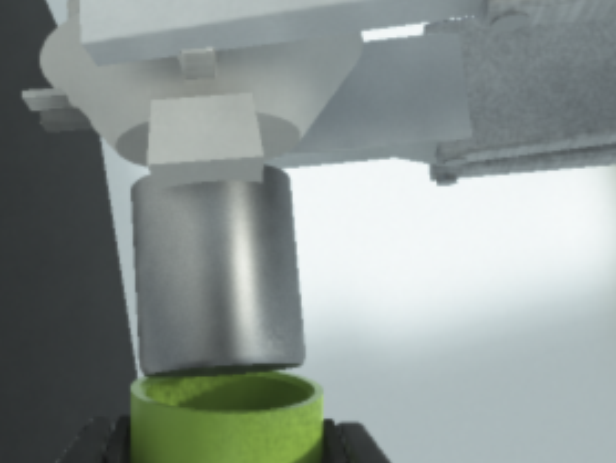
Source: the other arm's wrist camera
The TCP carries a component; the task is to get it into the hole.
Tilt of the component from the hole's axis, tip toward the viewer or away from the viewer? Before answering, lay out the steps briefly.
If it were straight, the component would be seen about 77° from end-on
It's seen about 94° from end-on
Its tail end leans 94 - 77 = 17° away from the viewer, so its tip points toward the viewer
Answer: Toward
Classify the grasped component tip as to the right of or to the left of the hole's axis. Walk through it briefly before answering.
Tip at (223, 370), hole at (227, 387)
Gap along the axis ≈ 3.9 mm
Pushed straight in, it lands at (223, 394)
Its miss has a component of 3.9 px to the left
Scale that way ≈ 6.17 px/mm
Offset = 3.9 / 6.17 = 0.6 mm
Answer: Left
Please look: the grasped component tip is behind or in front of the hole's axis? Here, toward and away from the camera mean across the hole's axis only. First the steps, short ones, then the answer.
Tip at (223, 370), hole at (227, 387)
Gap along the axis ≈ 3.9 mm
Pushed straight in, it lands at (223, 394)
Its miss has a component of 7.8 px toward the viewer
Scale that way ≈ 1.56 px/mm
Offset = 7.8 / 1.56 = 5.0 mm
Answer: In front
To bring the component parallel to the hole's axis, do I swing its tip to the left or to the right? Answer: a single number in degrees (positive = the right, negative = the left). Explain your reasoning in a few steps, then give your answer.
Tip at (223, 370)
50 mm back along its center line: (203, 75)
If it were straight, that would be at (229, 49)
The difference has a component of 26.7 px to the left
At about 6.2 px/mm, that's 26.7 / 6.2 = 4.3 mm
Its tail end leans asin(4.3 / 50) = 5° that way, so its tip points to the right
Answer: -5
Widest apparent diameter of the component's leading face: 159 px
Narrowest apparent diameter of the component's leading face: 10 px
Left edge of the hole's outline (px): (145, 385)
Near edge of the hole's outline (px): (226, 409)
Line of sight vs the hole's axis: 76°
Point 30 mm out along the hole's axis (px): (230, 205)
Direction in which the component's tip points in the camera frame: [0.07, 0.98, -0.19]
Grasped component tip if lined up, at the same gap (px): (227, 364)
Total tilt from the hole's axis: 17°
